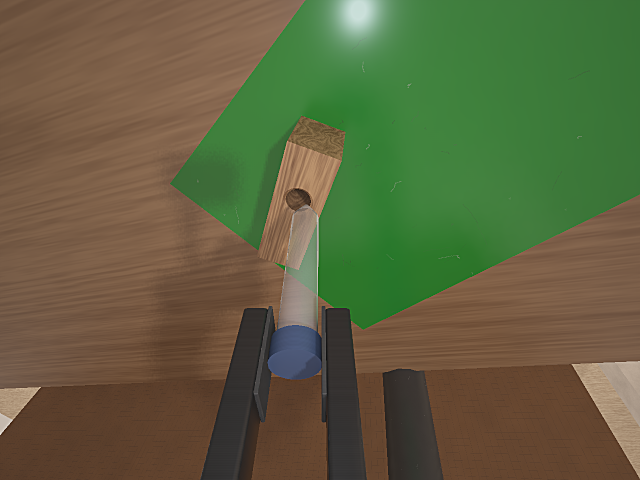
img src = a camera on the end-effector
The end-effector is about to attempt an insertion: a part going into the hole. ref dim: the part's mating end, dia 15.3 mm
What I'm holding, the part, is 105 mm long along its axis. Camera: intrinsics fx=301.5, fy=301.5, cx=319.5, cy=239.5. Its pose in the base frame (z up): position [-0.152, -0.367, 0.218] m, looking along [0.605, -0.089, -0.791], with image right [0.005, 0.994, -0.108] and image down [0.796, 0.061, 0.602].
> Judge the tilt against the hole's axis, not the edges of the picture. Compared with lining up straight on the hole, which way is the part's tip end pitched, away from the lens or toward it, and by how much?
Away from the lens, 2°

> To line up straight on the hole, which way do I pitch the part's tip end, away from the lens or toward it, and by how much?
Toward the lens, 2°

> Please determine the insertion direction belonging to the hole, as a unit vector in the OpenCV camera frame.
[0.11, -0.60, 0.79]

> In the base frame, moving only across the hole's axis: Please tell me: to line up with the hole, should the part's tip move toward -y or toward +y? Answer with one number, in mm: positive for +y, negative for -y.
-6.5

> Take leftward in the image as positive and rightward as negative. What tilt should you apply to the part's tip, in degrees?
-6°

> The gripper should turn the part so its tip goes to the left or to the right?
So the tip goes to the right.

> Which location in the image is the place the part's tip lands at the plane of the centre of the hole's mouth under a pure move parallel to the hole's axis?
[307, 201]

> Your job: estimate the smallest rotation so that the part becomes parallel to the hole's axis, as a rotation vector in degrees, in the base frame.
[6, 1, 0]

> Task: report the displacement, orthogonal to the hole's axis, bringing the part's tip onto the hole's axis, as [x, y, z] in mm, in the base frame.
[0.7, -6.5, 0.0]

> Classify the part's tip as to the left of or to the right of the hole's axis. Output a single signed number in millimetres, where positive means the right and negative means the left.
6.0

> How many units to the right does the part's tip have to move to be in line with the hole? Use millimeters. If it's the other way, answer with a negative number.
-6.0

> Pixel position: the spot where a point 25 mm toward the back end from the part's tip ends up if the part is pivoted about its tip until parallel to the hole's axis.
[299, 230]

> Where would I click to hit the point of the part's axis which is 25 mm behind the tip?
[304, 230]

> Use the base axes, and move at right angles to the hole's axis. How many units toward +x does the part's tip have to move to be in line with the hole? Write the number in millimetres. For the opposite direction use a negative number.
0.7

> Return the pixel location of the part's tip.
[306, 207]

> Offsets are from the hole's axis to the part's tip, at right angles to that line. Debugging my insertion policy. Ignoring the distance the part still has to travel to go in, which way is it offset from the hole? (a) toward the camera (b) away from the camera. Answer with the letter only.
a

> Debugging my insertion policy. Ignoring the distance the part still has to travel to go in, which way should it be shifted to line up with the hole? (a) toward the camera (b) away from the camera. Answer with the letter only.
b

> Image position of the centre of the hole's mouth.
[297, 201]

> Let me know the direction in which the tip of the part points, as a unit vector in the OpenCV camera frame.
[0.00, -0.60, 0.80]
